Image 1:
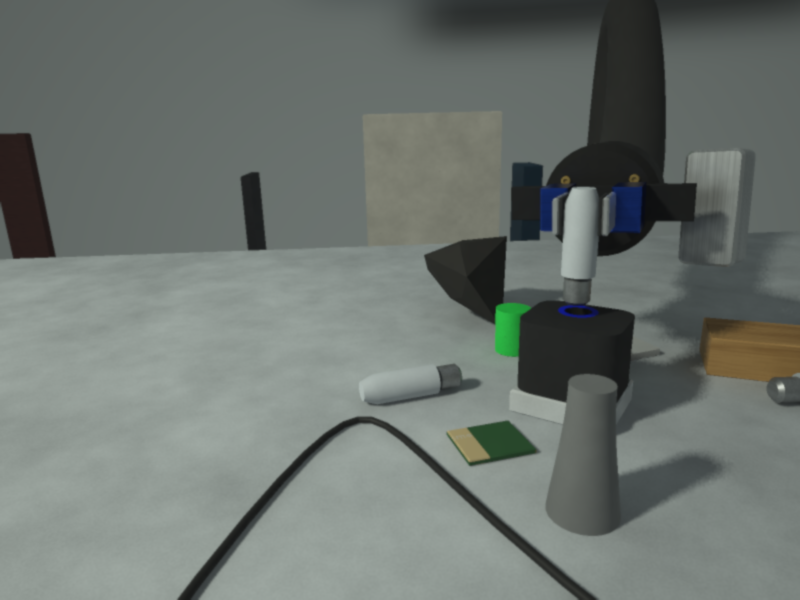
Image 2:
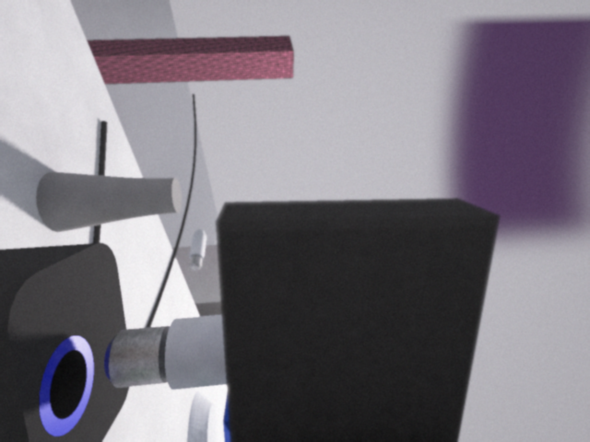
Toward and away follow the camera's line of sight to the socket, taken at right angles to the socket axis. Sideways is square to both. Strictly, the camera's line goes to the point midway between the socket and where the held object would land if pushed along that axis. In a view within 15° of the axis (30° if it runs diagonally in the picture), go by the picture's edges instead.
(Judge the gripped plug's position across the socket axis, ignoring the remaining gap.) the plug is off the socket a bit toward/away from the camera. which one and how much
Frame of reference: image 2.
away, 5.5 mm
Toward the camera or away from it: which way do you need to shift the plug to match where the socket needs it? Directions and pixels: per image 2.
Toward
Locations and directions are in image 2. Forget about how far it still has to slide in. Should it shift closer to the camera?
Yes
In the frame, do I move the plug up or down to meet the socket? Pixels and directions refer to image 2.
down
